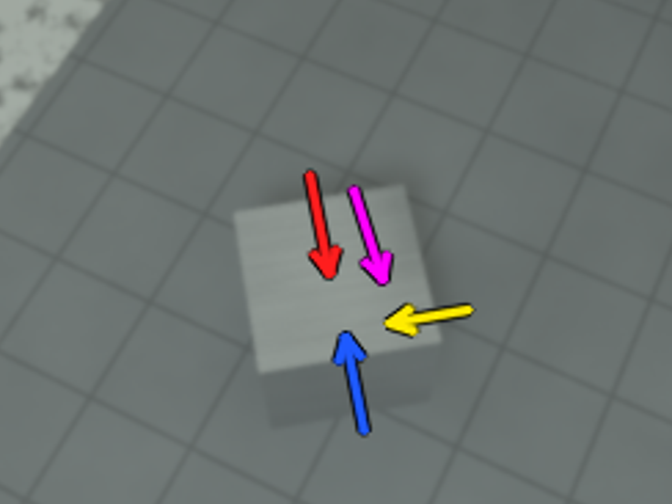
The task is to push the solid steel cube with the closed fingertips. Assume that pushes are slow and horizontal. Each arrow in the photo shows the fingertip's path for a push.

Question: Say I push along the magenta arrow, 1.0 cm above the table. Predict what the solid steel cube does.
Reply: It slides, and turns clockwise by about 15° (seen from above).
